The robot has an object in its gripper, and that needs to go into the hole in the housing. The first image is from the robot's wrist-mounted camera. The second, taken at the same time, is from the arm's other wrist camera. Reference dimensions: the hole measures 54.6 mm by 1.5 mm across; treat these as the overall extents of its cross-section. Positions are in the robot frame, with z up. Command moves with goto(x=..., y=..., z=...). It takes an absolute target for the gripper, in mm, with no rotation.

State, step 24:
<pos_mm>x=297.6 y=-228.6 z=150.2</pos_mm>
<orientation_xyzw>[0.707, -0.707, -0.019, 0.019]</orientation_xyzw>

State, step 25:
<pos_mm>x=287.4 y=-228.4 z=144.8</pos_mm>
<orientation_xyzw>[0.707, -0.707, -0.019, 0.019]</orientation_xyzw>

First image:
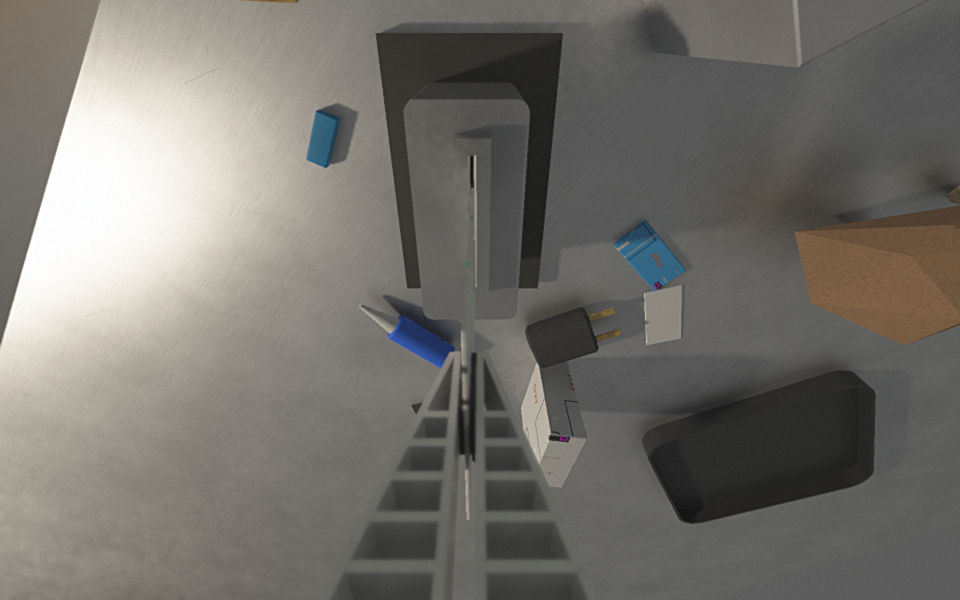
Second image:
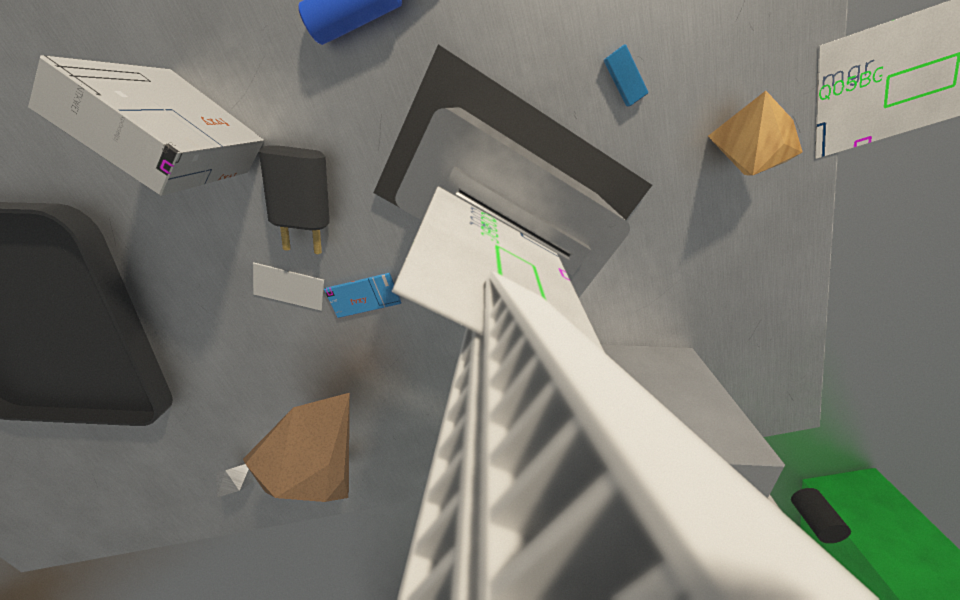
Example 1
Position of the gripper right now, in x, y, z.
x=287.4 y=-228.4 z=144.8

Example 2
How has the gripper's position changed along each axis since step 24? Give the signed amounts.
x=-10.2 y=0.2 z=-5.4

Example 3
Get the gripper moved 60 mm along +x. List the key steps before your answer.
Now at x=287.4 y=-228.4 z=144.8
Move by x=60.0 y=0.0 z=0.0
x: 287.4 + 60.0 = 347.4
y: -228.4 + 0.0 = -228.4
z: 144.8 + 0.0 = 144.8
Answer: goto(x=347.4, y=-228.4, z=144.8)
